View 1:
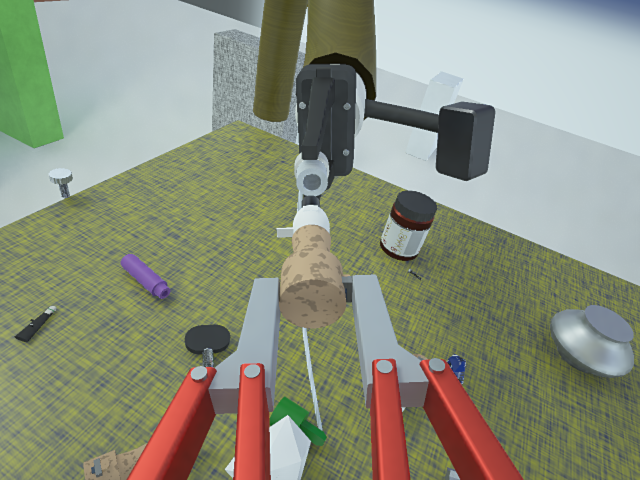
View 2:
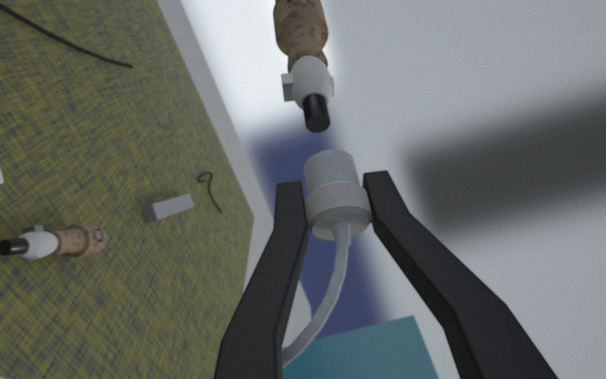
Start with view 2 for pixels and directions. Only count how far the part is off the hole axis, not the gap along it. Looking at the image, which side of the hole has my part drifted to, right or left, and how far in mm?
Left, 1.1 mm
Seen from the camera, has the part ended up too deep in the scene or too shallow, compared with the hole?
Too deep
